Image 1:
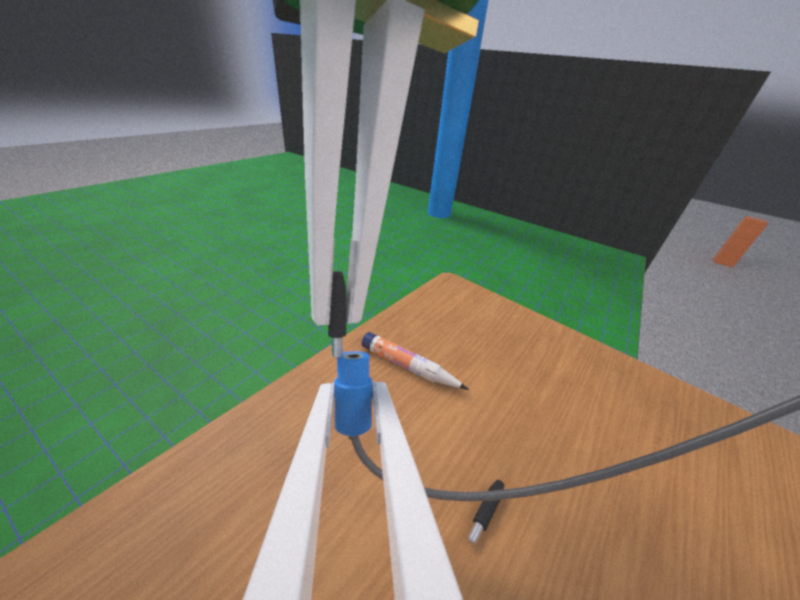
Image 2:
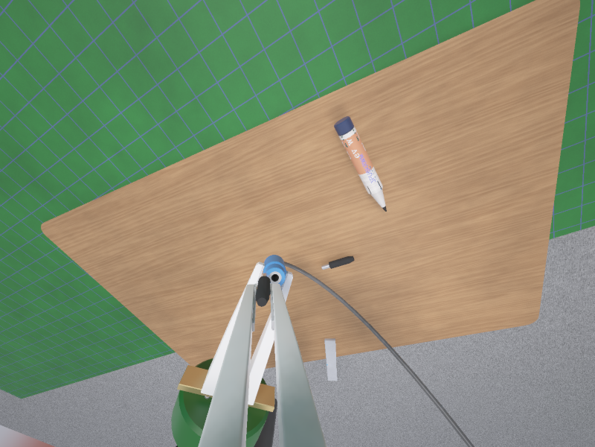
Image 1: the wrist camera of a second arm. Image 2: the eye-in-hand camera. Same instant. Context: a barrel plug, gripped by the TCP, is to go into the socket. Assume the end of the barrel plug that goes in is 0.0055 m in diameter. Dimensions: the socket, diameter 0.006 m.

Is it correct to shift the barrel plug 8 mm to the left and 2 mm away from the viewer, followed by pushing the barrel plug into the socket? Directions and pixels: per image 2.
Not yet. That move goes the wrong way. Tilt the barrel plug's tail end 4° toward the viewer, pivoting on its tip. Move the barrel plug 8 mm to the right and 2 mm away from the viewer. Then guide it straight in.
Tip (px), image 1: (337, 356)
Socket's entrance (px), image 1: (353, 356)
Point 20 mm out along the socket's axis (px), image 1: (353, 316)
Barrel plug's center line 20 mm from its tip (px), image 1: (336, 317)
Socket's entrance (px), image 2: (275, 277)
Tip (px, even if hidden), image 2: (265, 275)
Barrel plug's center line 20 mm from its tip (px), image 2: (263, 286)
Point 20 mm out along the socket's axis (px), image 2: (275, 287)
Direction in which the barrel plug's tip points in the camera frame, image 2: [-0.09, -0.16, 0.98]
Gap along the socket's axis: 0 mm
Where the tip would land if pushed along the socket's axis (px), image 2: (265, 275)
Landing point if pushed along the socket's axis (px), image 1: (337, 357)
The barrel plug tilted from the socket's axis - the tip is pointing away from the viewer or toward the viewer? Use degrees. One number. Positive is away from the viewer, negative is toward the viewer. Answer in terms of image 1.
4
